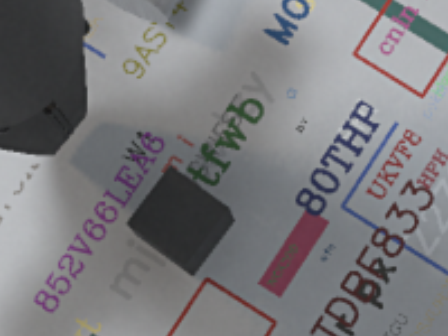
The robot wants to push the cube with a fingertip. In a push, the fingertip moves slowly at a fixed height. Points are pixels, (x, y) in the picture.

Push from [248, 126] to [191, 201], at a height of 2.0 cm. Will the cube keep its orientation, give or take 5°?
Yes.
